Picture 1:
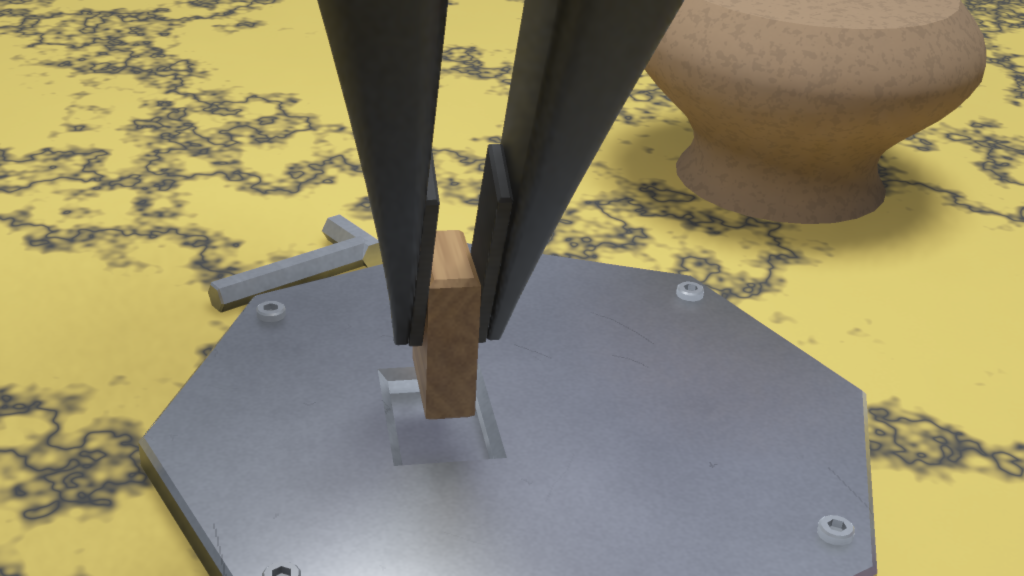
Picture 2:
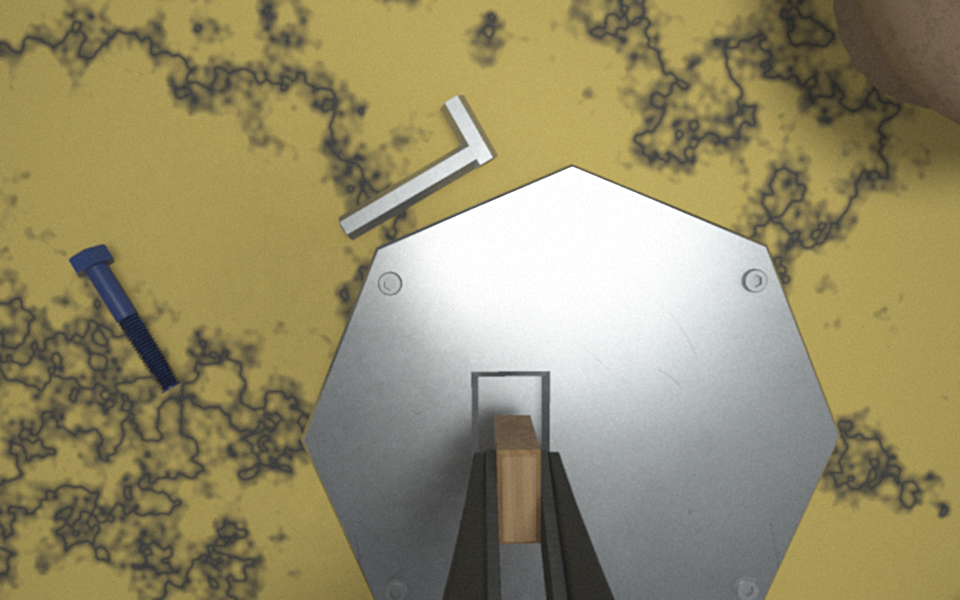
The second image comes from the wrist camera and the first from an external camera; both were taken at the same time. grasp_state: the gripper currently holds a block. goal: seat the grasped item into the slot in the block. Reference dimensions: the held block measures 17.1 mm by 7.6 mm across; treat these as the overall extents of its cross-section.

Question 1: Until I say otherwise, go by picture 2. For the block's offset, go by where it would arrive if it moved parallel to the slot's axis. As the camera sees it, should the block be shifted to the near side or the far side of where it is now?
the near side
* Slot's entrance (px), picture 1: (439, 411)
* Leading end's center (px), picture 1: (442, 390)
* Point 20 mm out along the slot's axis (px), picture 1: (442, 305)
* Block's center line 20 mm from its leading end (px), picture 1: (446, 280)
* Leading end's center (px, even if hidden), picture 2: (512, 453)
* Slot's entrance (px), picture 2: (510, 430)
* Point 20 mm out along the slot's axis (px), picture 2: (515, 461)
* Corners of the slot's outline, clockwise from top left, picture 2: (478, 378), (543, 377), (543, 482), (479, 483)
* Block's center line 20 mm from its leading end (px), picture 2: (517, 489)
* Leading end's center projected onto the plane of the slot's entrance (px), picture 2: (510, 444)
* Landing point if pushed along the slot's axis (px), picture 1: (441, 422)
